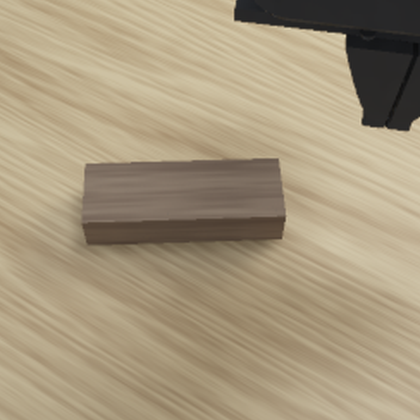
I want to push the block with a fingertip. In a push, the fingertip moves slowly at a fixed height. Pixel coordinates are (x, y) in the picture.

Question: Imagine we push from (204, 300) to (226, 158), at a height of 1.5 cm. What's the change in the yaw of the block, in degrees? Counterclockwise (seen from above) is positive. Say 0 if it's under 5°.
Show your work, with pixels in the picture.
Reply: In the picture, it goes mostly up.
The center of mass is at (183, 201). Projected to the push's height, it's at (183, 195).
The push's line passes right of the center of mass.
Pushing up, right of the center of mass, turns it counterclockwise.
Answer: 46
